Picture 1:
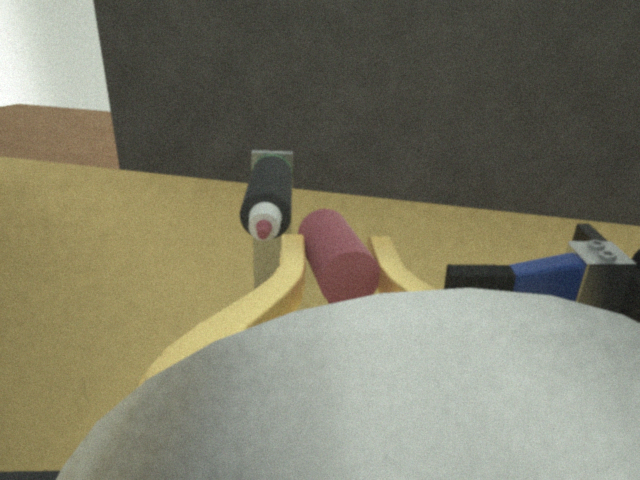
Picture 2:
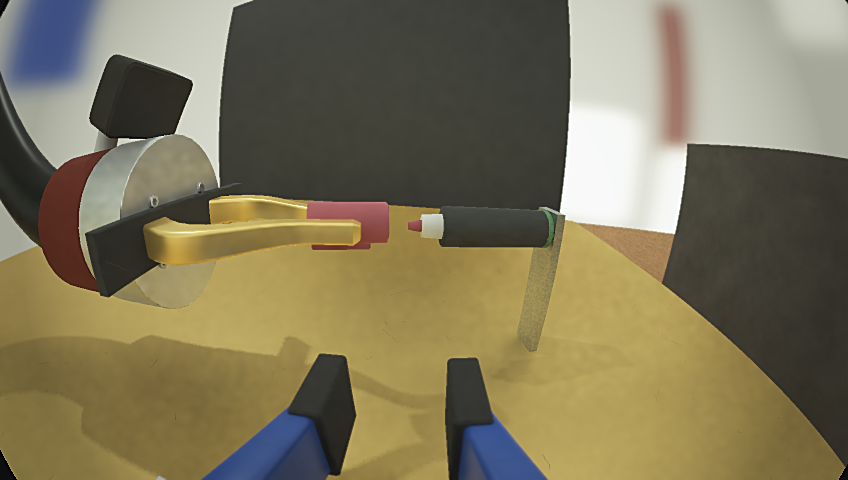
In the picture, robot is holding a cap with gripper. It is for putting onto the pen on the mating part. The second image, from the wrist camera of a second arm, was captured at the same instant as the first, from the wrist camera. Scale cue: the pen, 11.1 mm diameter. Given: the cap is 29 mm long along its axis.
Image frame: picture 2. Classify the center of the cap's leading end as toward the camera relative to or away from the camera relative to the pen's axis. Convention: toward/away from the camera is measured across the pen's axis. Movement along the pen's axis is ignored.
toward
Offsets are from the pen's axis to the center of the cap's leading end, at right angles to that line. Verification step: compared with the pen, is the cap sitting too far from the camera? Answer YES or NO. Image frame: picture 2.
NO
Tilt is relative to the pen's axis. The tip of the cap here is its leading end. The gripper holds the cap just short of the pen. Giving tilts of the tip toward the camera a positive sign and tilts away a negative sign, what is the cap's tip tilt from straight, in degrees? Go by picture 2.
-9.8°
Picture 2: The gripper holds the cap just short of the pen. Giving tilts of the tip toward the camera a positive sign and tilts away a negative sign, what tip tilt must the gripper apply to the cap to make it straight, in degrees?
+9.8°
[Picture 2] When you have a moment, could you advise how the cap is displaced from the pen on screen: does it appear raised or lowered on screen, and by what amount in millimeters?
Raised, 1.1 mm
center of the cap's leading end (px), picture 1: x=322, y=232
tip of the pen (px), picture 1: x=262, y=234
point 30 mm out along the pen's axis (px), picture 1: x=255, y=284
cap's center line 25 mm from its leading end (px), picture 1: x=346, y=272
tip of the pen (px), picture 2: x=408, y=225
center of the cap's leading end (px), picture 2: x=386, y=222
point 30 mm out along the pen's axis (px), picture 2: x=339, y=224
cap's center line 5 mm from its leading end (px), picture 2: x=373, y=222
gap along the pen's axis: 9.3 mm
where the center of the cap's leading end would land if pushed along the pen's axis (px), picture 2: x=411, y=223
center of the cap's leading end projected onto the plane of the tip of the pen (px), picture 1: x=320, y=219
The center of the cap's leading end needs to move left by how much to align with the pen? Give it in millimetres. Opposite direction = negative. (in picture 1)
18.4
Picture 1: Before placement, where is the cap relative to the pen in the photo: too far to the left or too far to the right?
It's too far to the right.
